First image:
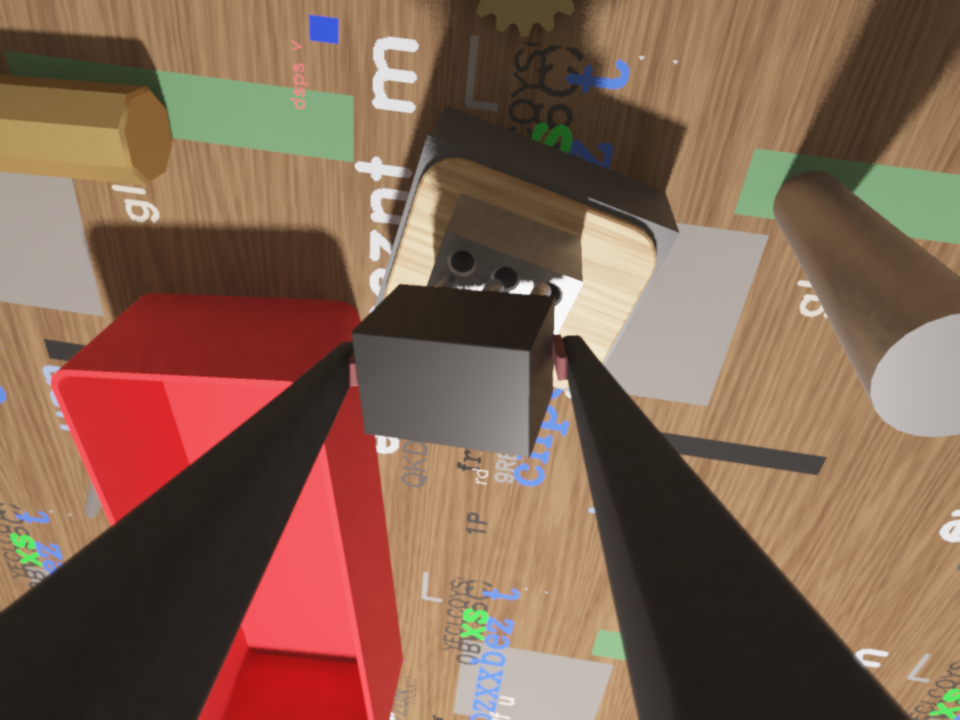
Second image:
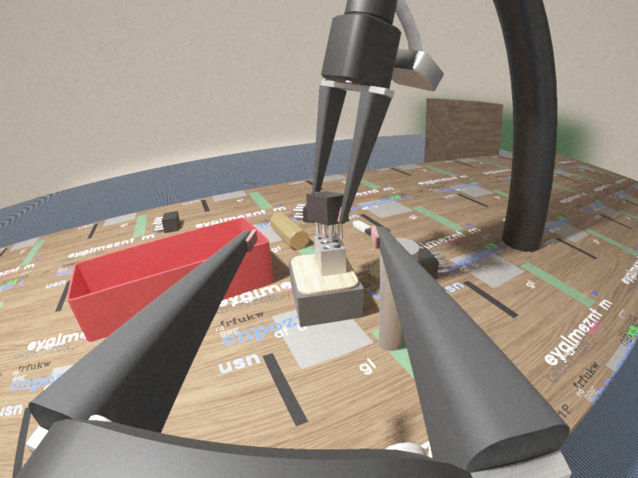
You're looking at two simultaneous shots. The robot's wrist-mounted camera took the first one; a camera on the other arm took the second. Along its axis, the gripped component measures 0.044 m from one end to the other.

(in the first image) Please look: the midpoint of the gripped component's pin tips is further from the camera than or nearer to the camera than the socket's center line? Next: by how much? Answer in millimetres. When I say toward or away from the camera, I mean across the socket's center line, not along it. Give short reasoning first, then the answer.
The first image: leading end at [495, 308], socket at [497, 298]
The second image: leading end at [328, 237], socket at [329, 241]
Let g be the gap along the axis, d the offset away from the first image's camera, and s the offset to the right in the first image
s ≈ 0.0 mm
In the first image it looks 2.8 mm out along the axis: 0.47 g + 0.88 d = 2.8
In the second image it looks 4.5 mm out along the axis: 0.89 g - 0.17 d - 0.41 s = 4.5
Solving: g = 5.1 mm, d = 0.4 mm
Answer: 0.4 mm further
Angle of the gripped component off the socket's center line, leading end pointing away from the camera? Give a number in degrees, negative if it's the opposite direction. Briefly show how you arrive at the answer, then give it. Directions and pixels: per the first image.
Leading end at [495, 308]
30 mm back along its center line: [461, 363]
If it were straight, that would be at [483, 373]
The difference has a component of 4.9 px nearer to the camera
At about 3.74 px/mm, that's 4.9 / 3.74 = 1.3 mm
Its rear end leans asin(1.3 / 30) = 2° that way, so its leading end points further from the camera
Answer: 2
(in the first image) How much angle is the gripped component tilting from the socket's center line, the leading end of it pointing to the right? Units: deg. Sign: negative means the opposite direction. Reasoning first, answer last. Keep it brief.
Leading end at [495, 308]
30 mm back along its center line: [461, 363]
If it were straight, that would be at [483, 373]
The difference has a component of 23.3 px to the left
At about 4.52 px/mm, that's 23.3 / 4.52 = 5.2 mm
Its rear end leans asin(5.2 / 30) = 10° that way, so its leading end points to the right
Answer: 10
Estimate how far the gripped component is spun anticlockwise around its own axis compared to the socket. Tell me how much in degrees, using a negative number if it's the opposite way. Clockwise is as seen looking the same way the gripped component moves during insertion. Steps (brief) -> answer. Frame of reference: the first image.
Across its leading end, its midline runs from [445, 304] to [547, 313]
Matched to the socket, that would run from [447, 286] to [543, 331]
So it's rolled about 22° anticlockwise
Answer: 22
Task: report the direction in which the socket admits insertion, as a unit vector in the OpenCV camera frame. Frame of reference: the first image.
[0.12, -0.54, 0.83]
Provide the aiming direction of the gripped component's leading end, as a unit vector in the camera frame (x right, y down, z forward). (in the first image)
[0.28, -0.46, 0.84]
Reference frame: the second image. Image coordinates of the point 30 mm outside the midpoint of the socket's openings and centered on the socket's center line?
[328, 214]
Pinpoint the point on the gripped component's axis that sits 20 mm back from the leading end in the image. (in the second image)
[327, 218]
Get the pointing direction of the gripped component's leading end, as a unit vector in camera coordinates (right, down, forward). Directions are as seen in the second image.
[0.06, 0.96, 0.27]
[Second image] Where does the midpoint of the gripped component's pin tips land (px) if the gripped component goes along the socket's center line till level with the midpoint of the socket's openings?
[329, 241]
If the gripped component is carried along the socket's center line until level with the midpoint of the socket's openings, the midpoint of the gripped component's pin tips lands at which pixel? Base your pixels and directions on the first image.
[497, 299]
